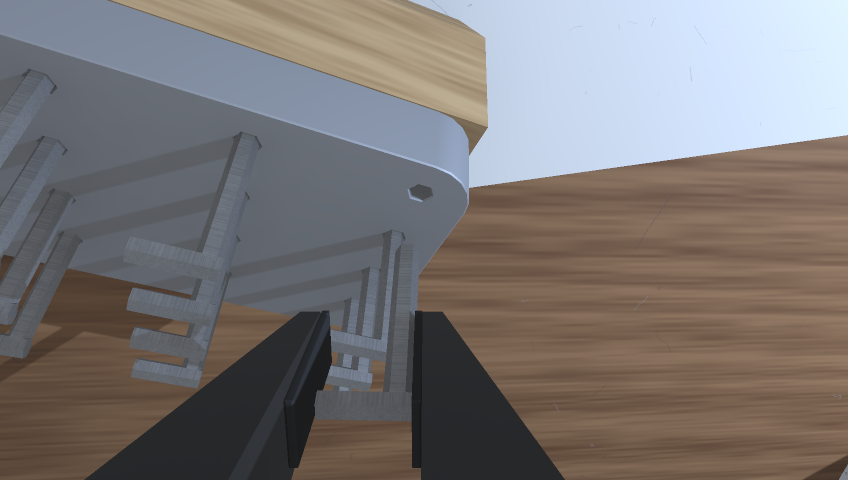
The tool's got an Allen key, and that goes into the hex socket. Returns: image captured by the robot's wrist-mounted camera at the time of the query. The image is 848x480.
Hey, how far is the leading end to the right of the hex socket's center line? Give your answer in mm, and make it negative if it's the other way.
-1.9

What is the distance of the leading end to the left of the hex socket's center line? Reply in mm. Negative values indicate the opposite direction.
1.9

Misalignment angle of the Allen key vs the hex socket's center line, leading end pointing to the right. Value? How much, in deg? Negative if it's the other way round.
-1

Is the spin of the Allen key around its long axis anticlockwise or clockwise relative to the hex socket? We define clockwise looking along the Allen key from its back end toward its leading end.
anticlockwise

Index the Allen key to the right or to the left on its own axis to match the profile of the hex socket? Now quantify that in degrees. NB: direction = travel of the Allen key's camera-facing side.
22° right

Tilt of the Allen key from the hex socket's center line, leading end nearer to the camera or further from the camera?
further

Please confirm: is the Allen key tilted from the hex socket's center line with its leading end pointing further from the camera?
yes

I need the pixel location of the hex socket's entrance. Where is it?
(420,193)

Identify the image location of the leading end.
(407,251)

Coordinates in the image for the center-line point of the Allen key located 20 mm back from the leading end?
(402,328)

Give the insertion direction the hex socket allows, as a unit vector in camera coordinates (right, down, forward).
[0.04, -0.81, 0.59]

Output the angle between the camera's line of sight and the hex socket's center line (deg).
49

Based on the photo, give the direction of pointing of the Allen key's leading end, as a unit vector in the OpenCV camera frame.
[0.02, -0.66, 0.75]

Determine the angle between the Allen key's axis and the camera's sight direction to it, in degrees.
43

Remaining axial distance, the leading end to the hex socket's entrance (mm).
15.4 mm

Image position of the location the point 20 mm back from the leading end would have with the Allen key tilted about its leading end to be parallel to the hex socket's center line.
(400,341)

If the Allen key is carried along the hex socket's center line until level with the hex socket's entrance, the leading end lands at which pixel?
(411,193)
